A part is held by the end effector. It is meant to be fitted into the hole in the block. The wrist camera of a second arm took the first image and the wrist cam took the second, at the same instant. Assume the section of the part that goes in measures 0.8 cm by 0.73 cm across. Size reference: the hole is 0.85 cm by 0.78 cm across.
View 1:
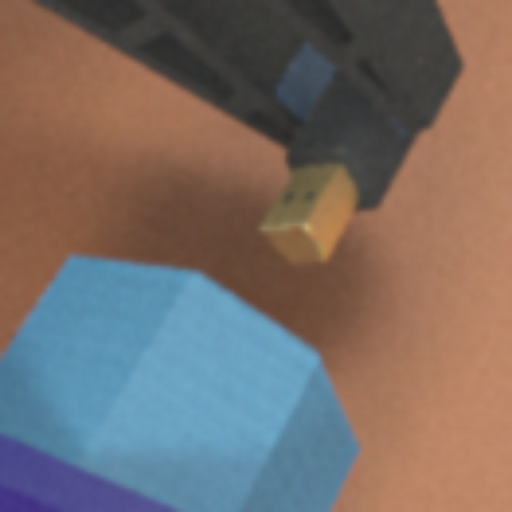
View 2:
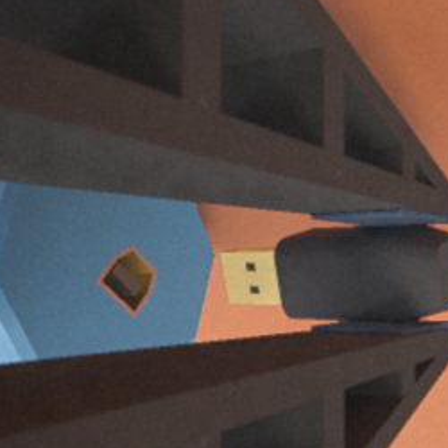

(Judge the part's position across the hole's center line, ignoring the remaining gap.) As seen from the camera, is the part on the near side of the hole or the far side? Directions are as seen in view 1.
far
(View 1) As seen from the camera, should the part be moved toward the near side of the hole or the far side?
near
